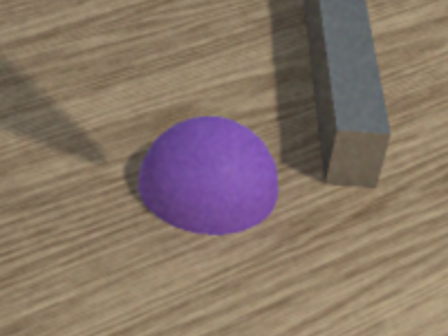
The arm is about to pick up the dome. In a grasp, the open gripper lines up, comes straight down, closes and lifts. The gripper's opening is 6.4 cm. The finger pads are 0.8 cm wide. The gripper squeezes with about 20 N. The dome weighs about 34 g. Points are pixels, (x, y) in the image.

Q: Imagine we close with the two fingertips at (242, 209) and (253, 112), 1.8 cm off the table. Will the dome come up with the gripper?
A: No.
